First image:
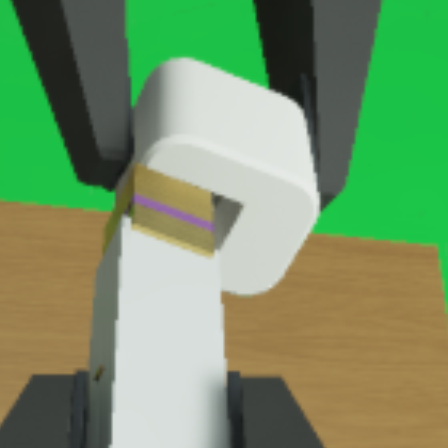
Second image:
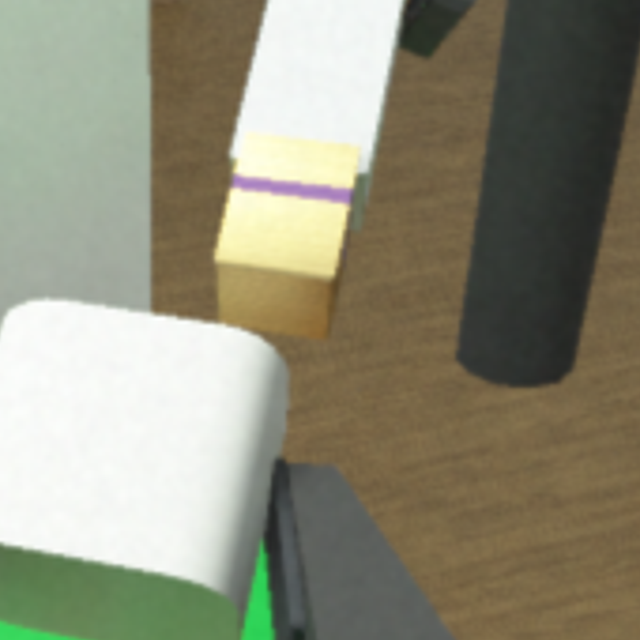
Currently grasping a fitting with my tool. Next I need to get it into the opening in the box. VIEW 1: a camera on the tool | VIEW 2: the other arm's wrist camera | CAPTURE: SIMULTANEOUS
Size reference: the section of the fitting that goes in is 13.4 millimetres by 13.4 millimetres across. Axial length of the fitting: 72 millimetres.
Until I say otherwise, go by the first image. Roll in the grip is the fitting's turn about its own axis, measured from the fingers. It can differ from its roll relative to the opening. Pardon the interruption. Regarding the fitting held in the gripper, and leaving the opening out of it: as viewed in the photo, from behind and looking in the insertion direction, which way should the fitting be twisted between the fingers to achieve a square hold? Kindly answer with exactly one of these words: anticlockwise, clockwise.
anticlockwise
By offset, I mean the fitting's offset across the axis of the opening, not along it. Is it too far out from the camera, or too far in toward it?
Too far in toward the camera, 8.6 mm.
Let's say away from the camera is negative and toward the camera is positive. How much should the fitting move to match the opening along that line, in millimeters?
-8.6 mm
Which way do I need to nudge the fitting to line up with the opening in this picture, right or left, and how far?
Right, 6.3 mm
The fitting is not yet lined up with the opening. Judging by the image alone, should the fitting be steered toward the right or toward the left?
Toward the right
